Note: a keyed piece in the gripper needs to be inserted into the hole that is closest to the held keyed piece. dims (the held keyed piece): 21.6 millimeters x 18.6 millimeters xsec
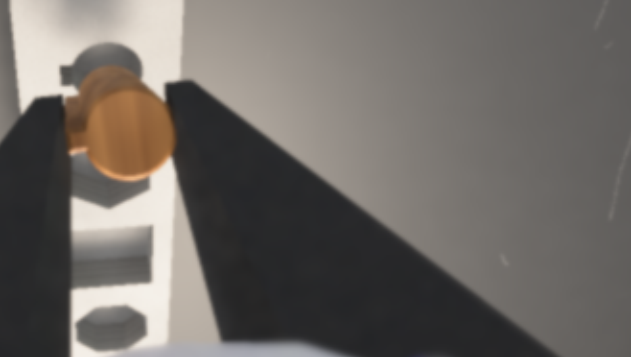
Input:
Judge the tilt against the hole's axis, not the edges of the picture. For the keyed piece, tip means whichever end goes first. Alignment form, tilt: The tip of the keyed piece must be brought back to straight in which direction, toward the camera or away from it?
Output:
The tip must be brought back 31° toward the camera.
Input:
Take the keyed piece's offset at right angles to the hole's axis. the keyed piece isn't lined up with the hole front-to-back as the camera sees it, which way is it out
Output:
forward, toward the camera
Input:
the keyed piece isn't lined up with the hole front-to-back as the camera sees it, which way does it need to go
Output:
back, away from the camera
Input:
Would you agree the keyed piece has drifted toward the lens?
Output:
Yes
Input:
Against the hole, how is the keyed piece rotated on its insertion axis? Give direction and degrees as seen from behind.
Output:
Anticlockwise 4°
